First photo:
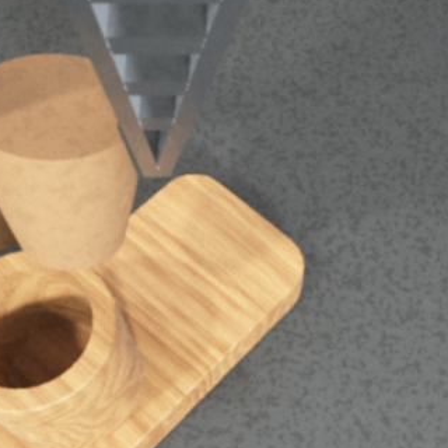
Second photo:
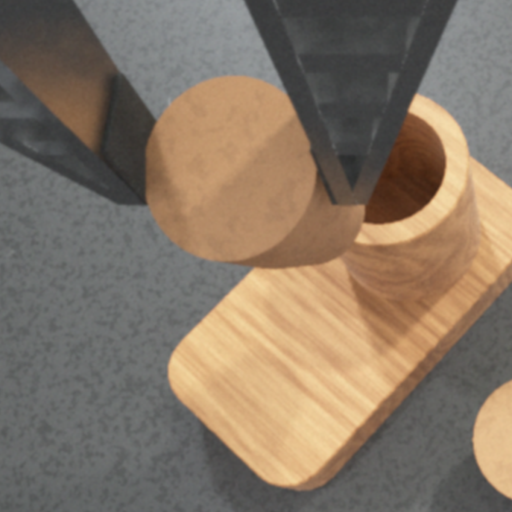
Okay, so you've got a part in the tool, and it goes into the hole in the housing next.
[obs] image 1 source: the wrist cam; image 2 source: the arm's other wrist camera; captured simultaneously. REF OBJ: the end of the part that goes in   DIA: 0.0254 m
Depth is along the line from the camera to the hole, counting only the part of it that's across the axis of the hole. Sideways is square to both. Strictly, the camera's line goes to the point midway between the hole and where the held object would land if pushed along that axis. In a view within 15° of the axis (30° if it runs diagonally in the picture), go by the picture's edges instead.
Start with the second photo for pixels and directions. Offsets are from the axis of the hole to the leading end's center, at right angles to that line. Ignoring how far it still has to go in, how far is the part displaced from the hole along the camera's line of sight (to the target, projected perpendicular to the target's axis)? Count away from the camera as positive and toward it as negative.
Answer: -9.0 mm

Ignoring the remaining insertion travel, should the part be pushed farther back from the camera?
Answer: Yes.

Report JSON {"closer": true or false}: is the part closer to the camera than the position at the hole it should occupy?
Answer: {"closer": true}

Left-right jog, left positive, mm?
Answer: -16.0 mm

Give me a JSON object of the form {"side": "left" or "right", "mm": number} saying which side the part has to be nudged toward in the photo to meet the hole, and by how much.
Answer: {"side": "right", "mm": 16.0}

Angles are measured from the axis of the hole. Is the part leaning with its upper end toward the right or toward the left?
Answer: Its upper end is leaning toward the left.

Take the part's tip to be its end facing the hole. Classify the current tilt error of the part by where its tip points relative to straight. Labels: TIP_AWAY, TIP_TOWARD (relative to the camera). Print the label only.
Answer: TIP_AWAY

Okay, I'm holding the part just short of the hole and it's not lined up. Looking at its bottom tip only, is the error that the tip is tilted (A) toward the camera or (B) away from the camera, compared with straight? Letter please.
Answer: B
